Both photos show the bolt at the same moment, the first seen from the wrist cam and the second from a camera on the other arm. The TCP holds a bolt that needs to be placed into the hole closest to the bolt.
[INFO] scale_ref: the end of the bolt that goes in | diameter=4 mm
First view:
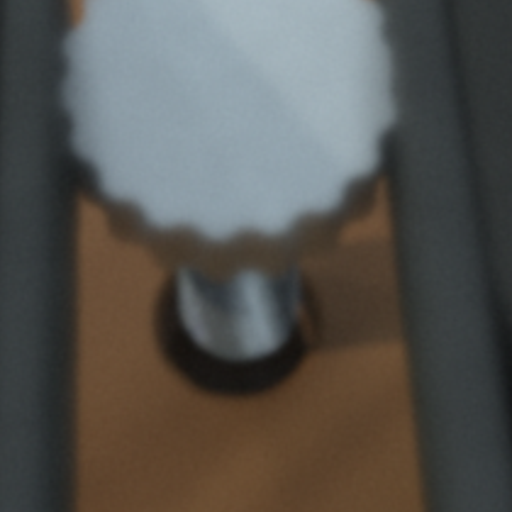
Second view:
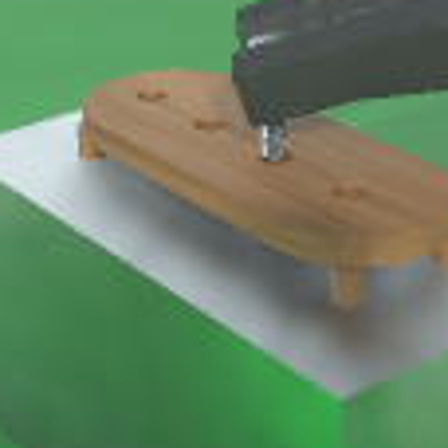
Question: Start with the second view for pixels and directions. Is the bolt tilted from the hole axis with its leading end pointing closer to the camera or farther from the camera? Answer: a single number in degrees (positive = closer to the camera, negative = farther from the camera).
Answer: -1

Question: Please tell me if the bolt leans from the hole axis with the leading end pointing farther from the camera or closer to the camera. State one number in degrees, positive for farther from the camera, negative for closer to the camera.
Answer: 1

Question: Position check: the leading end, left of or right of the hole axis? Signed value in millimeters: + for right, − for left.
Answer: -0.4

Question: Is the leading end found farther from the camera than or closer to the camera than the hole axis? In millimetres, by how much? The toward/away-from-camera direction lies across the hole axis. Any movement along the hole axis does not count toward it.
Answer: 0.1 mm farther

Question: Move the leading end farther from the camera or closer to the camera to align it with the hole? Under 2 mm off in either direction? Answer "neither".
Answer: neither

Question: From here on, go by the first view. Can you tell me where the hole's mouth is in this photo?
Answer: (237, 320)

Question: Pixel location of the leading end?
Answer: (240, 306)

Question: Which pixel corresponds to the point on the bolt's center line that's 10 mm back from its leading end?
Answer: (234, 198)

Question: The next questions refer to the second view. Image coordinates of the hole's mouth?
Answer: (275, 155)

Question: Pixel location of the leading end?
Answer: (273, 154)

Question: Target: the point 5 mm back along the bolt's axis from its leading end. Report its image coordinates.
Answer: (274, 126)

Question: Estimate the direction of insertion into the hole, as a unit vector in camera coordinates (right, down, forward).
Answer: [0.05, 0.89, 0.45]

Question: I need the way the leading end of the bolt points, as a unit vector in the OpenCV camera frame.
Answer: [0.03, 0.88, 0.48]

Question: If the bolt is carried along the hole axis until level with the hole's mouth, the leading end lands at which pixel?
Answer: (273, 155)

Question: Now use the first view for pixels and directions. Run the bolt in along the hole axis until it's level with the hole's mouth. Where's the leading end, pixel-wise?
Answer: (240, 308)

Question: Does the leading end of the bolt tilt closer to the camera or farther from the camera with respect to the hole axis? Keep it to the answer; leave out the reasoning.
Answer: farther

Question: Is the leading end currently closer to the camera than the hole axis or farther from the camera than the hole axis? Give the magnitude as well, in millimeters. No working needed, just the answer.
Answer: 0.4 mm farther

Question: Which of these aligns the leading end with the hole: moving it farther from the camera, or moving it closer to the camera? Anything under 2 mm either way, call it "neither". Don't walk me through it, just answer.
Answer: neither
